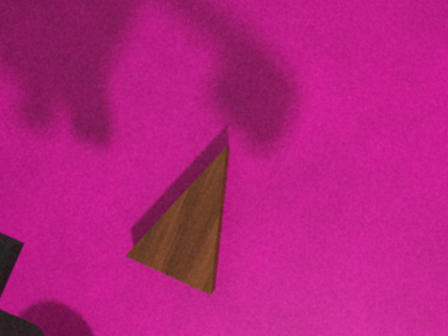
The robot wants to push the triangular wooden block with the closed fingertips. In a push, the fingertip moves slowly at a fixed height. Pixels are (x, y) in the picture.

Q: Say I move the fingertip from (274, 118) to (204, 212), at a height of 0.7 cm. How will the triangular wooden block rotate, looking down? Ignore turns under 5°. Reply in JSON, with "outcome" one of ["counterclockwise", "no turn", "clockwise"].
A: {"outcome": "counterclockwise"}
